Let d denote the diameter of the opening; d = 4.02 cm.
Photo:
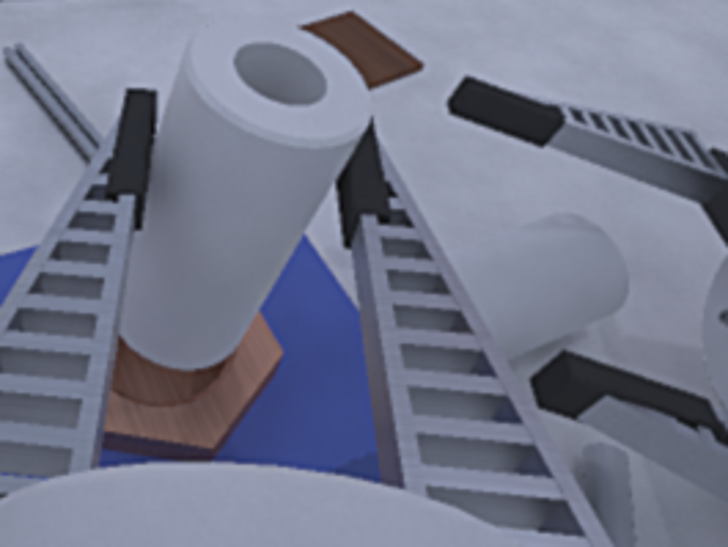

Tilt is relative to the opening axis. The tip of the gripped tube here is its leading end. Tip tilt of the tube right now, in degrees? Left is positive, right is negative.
+10°
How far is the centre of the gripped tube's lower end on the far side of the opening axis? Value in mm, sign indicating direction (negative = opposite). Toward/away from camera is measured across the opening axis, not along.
1.6
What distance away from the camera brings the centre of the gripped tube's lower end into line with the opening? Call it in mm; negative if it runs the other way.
-1.6
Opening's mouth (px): (160, 333)
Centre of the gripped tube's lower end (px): (177, 302)
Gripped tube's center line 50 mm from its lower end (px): (231, 180)
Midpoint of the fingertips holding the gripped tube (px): (244, 115)
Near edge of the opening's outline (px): (150, 398)
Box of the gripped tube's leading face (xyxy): [106, 244, 245, 368]
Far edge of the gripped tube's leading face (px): (183, 246)
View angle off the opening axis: 33 deg
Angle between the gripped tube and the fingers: 90 deg
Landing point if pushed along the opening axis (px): (173, 330)
